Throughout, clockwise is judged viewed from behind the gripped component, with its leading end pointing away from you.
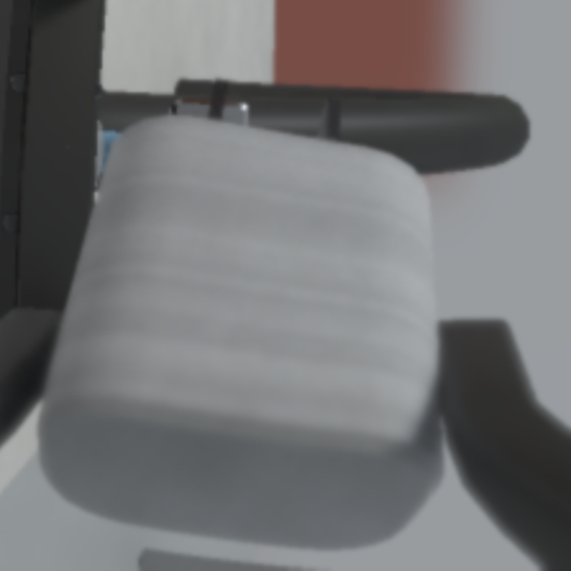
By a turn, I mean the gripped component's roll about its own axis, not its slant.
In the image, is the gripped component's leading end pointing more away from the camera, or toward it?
Away
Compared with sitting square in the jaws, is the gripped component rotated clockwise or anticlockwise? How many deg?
Clockwise, 14°
